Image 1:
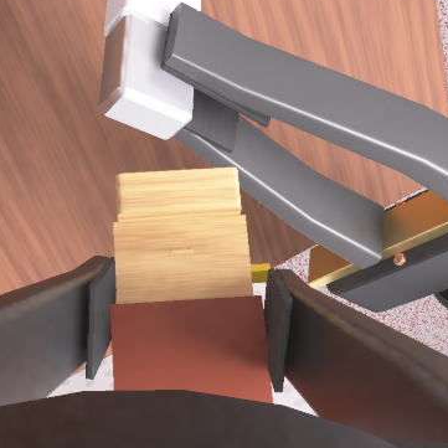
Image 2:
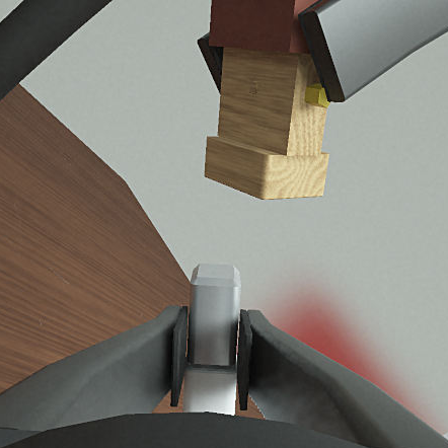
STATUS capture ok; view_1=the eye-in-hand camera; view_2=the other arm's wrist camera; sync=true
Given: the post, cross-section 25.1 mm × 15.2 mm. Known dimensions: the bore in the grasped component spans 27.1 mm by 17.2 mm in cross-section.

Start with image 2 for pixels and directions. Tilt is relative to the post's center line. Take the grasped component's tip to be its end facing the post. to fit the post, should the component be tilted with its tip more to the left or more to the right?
right

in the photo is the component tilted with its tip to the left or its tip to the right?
left

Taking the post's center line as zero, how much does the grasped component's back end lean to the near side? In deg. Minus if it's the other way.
7

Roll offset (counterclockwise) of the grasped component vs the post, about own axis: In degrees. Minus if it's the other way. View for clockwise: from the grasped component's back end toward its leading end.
32

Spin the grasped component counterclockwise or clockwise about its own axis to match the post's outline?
Clockwise

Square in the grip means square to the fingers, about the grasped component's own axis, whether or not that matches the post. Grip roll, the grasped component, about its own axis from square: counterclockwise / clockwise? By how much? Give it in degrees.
0 degrees

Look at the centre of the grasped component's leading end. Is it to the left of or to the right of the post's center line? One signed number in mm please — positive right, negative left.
12

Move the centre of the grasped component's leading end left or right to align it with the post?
Left

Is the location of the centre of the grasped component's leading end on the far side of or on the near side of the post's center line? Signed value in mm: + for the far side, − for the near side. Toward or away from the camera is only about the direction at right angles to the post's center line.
-5
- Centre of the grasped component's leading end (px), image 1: [176, 188]
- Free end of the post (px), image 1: [145, 119]
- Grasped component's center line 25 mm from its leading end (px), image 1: [182, 275]
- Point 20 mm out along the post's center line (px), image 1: [140, 179]
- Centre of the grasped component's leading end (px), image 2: [261, 186]
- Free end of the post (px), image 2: [216, 270]
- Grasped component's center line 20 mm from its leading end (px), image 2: [269, 112]
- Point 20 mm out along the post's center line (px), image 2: [219, 204]
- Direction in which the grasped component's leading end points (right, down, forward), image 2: [-0.08, 0.89, 0.45]
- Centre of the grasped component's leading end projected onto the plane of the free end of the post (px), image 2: [254, 276]
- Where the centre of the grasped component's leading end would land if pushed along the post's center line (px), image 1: [181, 106]

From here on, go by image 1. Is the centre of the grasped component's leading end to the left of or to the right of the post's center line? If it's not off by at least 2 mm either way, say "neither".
Right
